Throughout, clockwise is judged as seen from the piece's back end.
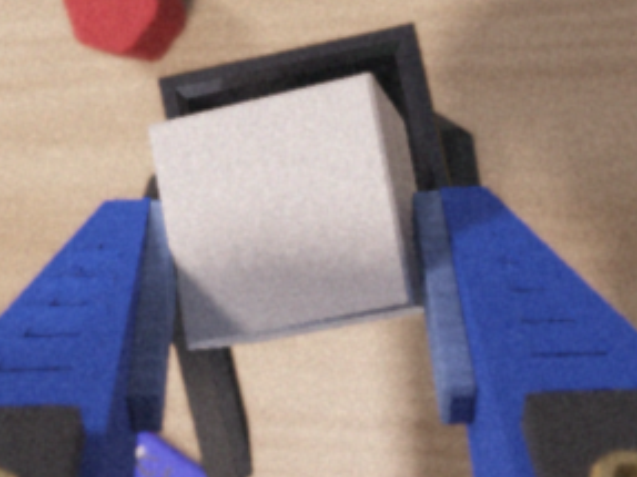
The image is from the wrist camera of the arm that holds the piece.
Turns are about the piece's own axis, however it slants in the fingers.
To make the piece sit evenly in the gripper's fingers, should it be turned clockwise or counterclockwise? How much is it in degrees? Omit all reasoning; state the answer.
clockwise, 9 deg
